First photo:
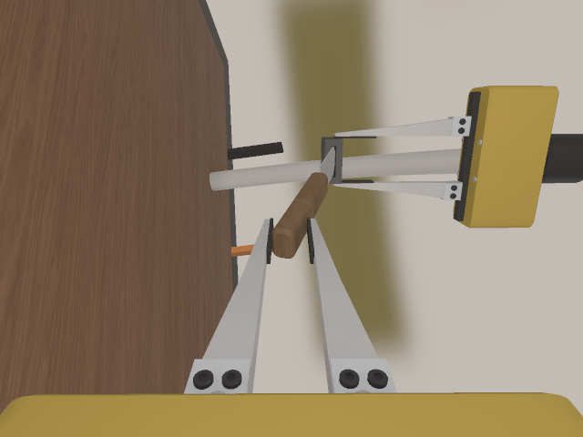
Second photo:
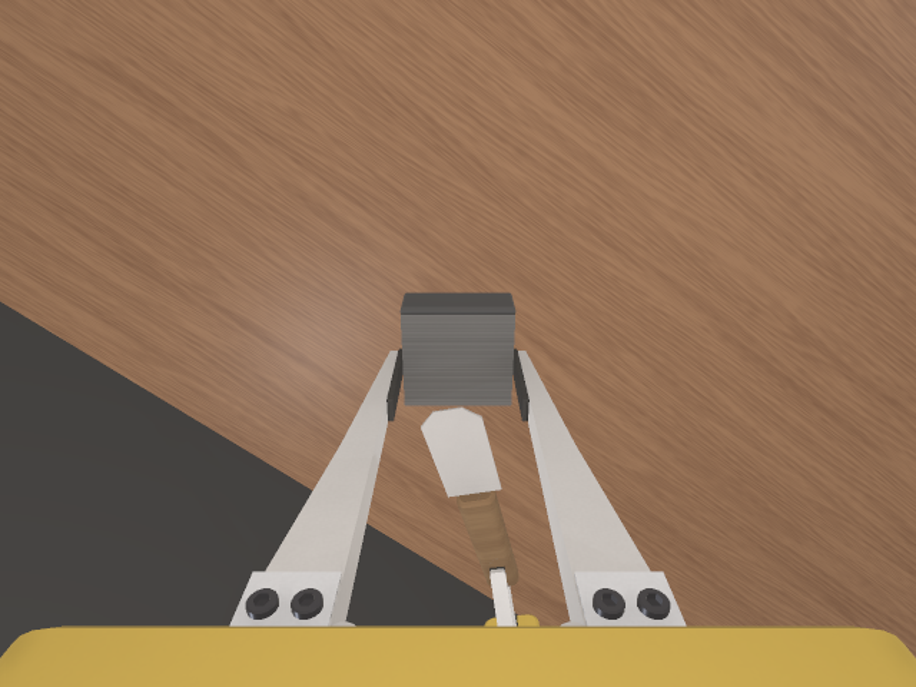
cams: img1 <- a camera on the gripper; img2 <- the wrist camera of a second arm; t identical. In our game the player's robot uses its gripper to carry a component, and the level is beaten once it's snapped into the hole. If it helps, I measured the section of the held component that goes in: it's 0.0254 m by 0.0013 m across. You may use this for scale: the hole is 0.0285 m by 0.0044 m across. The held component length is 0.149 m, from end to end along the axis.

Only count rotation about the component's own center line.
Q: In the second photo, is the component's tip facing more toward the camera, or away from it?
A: toward
